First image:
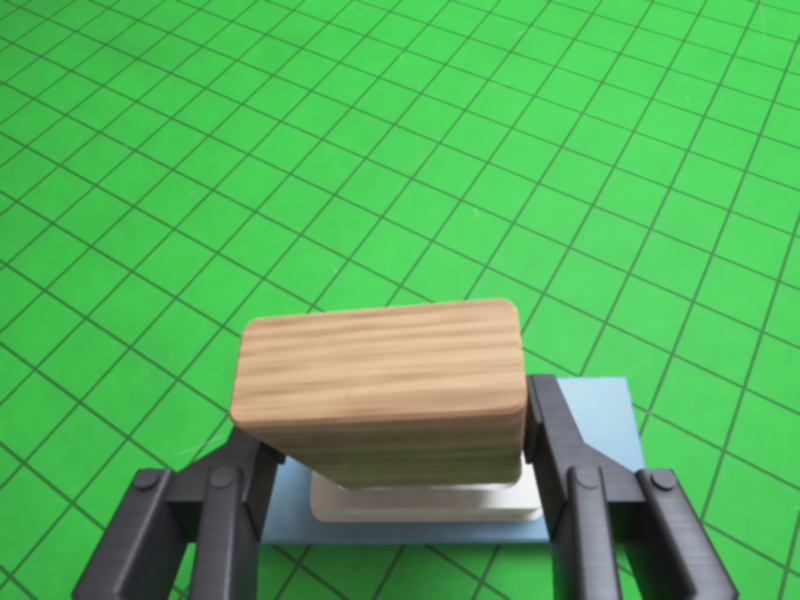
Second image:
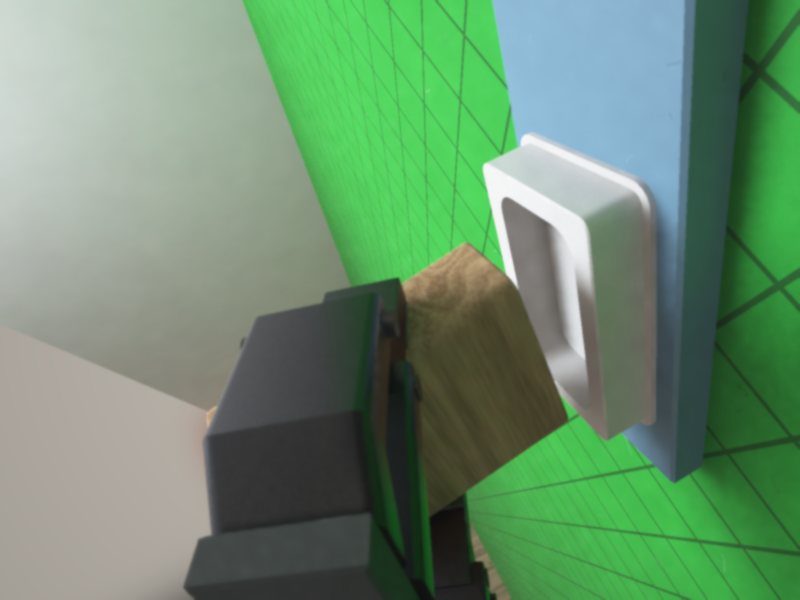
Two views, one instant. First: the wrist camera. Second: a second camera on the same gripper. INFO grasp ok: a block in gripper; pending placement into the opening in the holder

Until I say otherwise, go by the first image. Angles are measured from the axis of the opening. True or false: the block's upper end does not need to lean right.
false
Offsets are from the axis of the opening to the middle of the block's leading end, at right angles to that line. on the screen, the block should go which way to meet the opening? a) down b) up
b
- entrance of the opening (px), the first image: (425, 443)
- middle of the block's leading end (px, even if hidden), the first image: (425, 447)
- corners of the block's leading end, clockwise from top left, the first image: (342, 418), (511, 409), (518, 480), (338, 486)
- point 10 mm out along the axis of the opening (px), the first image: (424, 435)
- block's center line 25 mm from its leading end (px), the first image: (412, 426)
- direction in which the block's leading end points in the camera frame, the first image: [0.17, 0.48, 0.86]
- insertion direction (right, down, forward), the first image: [0.04, 0.48, 0.87]
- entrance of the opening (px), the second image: (547, 310)
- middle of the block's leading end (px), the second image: (521, 336)
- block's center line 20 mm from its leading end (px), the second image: (456, 380)
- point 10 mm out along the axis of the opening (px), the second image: (514, 327)
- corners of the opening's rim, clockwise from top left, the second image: (496, 189), (570, 235), (592, 418), (532, 357)
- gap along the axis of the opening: 10.3 mm
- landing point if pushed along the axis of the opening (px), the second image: (556, 317)
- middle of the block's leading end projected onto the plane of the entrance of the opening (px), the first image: (425, 455)
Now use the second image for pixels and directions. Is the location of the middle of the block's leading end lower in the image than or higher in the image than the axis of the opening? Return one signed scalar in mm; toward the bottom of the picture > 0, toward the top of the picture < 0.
2.7
